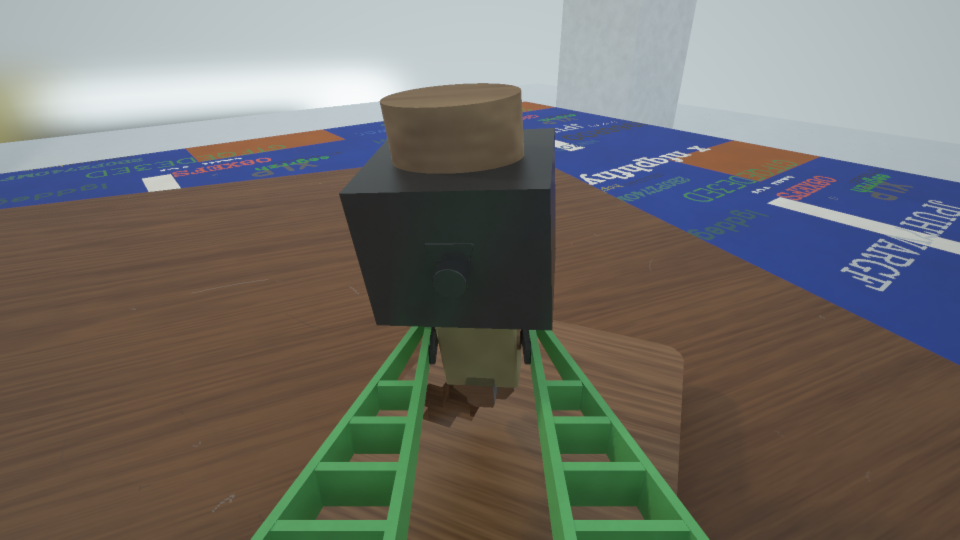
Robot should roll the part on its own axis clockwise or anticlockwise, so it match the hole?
clockwise
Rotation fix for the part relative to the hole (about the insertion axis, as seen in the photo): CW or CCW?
CW
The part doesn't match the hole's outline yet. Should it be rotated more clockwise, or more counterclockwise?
It should be rotated more clockwise.
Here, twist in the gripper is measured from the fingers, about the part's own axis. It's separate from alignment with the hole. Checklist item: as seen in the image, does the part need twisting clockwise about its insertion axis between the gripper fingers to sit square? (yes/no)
No
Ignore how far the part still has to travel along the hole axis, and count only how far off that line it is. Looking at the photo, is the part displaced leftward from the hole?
No
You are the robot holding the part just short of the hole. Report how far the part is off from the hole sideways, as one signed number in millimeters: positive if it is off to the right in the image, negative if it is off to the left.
+11 mm
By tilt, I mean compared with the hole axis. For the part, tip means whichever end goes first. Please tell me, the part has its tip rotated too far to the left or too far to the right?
Too far to the right.
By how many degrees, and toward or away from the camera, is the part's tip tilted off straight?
6 degrees, away from the camera.
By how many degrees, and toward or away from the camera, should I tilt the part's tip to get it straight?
6 degrees, toward the camera.
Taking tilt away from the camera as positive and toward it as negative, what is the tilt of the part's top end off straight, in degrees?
-6°
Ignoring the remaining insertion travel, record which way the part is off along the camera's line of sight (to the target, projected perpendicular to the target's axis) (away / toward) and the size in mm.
Toward, 7 mm
